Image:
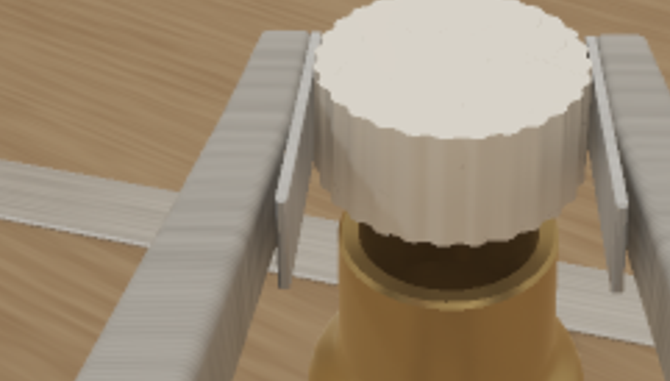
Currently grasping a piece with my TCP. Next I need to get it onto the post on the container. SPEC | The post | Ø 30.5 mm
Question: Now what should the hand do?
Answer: It's lined up and straight, so slide it straight on.
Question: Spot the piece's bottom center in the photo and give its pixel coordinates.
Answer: (450, 155)
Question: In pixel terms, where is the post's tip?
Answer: (448, 226)
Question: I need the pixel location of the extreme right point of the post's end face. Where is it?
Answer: (554, 228)
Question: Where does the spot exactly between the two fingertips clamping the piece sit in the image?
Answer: (453, 71)
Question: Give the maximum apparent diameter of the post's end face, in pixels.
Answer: 212 px
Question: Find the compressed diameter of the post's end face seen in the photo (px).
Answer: 140 px
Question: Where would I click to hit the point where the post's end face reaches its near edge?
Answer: (447, 302)
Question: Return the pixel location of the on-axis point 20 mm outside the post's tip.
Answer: (450, 99)
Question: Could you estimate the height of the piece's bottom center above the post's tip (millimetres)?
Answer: 11.2 mm
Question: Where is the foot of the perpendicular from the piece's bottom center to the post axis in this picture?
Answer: (449, 156)
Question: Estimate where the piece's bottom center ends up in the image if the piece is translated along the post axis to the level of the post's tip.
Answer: (449, 225)
